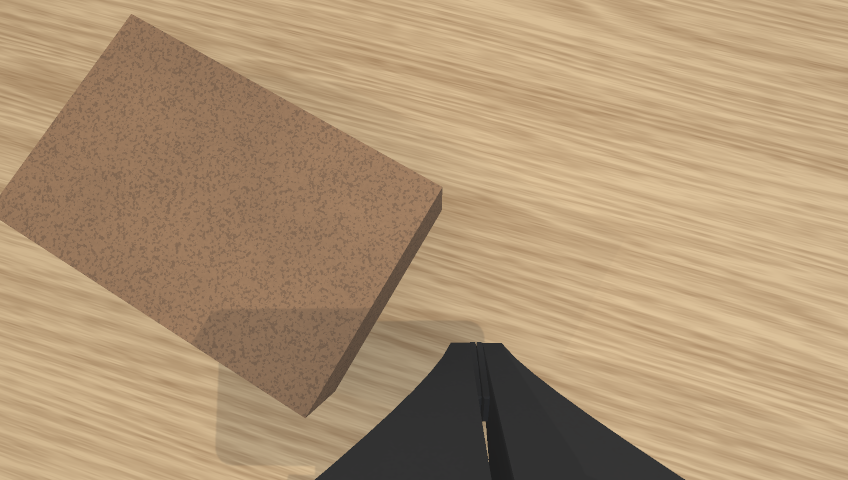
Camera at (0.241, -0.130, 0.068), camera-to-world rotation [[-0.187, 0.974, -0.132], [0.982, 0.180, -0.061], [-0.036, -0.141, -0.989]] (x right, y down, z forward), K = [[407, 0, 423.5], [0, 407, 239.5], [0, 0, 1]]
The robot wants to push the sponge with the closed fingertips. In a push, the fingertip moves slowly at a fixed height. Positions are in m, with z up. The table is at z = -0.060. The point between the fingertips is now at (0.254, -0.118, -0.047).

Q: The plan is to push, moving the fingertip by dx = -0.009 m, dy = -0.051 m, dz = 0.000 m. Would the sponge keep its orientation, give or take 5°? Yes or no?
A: No
